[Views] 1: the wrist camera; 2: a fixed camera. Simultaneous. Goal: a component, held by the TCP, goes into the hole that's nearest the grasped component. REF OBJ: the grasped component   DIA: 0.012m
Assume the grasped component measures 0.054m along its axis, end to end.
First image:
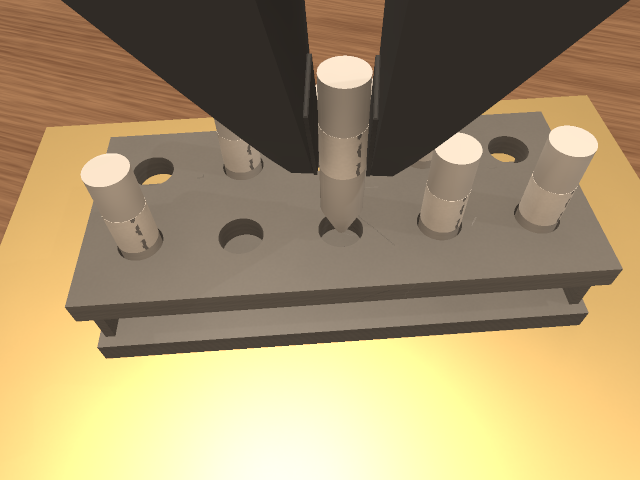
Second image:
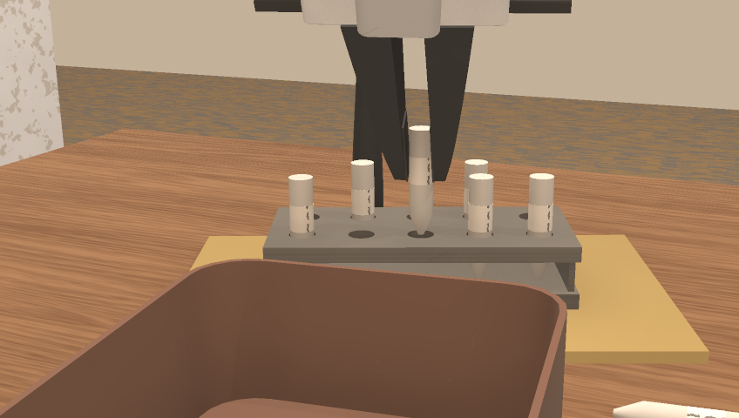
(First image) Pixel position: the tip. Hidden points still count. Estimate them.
[341, 228]
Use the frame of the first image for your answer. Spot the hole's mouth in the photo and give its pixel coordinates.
[340, 229]
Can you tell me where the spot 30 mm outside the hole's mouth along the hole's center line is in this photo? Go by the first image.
[342, 154]
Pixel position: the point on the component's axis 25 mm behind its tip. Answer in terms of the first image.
[342, 168]
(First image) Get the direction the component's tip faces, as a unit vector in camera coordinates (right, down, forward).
[0.02, 0.61, 0.79]
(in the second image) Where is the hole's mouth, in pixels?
[420, 234]
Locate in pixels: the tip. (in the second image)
[420, 233]
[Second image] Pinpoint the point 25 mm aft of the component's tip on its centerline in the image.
[421, 185]
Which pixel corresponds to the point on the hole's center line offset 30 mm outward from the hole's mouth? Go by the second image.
[420, 176]
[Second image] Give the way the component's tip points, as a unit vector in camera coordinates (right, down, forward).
[0.01, 0.96, 0.29]
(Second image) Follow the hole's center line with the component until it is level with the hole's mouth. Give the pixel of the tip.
[420, 234]
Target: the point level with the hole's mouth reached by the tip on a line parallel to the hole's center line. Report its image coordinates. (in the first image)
[341, 229]
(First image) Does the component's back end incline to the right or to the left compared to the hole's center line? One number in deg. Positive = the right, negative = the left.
0
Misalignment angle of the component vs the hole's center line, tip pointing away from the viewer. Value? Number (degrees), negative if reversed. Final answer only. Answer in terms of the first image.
0
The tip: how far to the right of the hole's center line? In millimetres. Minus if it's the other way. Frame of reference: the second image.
0.2
